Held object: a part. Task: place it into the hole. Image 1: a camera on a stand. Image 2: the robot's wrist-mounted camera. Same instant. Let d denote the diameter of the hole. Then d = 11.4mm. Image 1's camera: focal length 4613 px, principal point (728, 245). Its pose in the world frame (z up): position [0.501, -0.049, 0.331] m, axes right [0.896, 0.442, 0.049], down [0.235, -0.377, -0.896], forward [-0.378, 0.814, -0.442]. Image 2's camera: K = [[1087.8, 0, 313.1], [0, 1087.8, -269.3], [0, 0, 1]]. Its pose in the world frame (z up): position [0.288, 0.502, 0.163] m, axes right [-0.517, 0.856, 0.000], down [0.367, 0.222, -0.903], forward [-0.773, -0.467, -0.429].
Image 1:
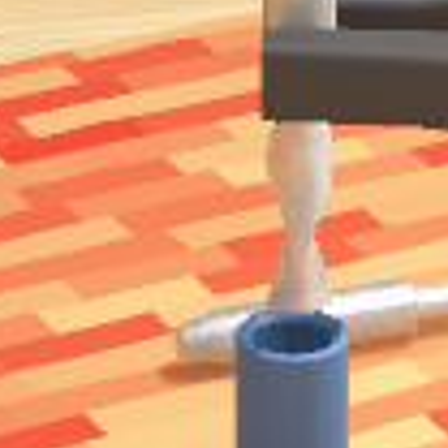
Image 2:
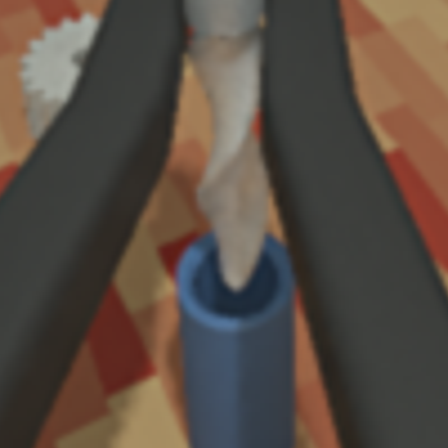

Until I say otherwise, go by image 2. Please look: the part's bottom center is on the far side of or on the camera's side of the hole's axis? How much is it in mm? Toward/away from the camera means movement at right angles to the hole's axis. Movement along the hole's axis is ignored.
camera's side, 0.8 mm

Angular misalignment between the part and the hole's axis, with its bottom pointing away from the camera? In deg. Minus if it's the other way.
0.0
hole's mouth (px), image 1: (292, 331)
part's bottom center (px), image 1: (298, 305)
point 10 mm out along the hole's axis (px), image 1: (292, 267)
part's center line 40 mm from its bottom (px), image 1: (300, 41)
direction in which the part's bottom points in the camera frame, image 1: [-0.05, 0.90, 0.44]
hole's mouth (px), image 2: (235, 273)
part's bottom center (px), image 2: (235, 257)
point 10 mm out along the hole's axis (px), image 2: (233, 220)
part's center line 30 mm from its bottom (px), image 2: (228, 84)
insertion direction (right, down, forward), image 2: [0.00, 0.90, 0.43]
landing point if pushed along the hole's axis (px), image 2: (236, 278)
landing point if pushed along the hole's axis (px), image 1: (297, 331)
